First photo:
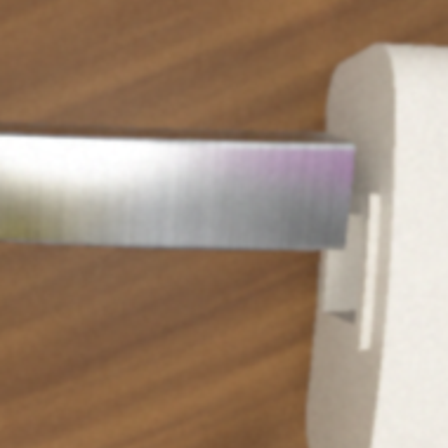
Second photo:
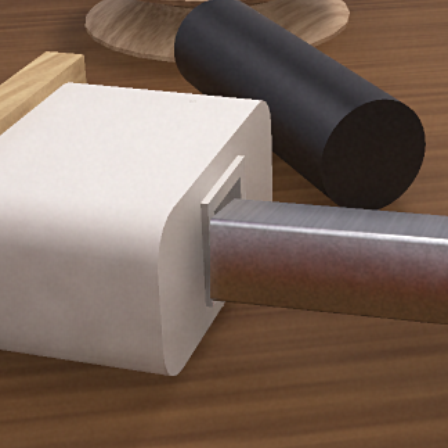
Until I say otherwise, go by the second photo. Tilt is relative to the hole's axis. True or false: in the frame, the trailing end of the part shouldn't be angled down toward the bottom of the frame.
False
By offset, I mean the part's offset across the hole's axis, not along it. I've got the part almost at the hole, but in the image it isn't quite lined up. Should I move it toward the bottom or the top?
top
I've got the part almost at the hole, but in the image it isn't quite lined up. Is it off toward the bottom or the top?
bottom
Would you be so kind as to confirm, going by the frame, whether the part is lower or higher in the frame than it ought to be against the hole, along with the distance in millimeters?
Lower, 3.4 mm
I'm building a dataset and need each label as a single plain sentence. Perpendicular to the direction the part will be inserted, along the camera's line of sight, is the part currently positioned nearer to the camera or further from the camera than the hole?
It is positioned nearer to the camera.
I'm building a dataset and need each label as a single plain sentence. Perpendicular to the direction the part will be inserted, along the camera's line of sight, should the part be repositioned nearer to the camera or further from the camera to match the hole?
It should be repositioned further from the camera.
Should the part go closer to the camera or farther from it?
Farther
